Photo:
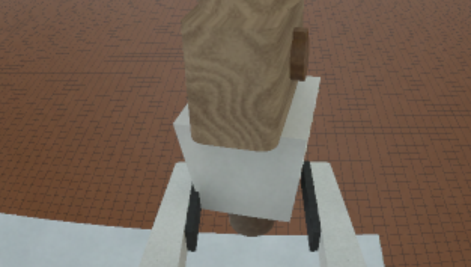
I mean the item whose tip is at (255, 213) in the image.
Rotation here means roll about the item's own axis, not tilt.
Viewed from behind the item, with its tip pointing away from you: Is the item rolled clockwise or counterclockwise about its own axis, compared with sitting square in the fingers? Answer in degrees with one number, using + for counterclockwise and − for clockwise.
-13
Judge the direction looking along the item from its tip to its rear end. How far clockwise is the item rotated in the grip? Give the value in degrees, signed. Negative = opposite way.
-13
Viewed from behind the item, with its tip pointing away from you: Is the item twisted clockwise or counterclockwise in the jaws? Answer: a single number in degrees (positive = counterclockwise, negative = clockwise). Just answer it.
-13
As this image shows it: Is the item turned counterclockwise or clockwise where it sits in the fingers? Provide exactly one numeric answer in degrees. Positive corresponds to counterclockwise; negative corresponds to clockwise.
-13
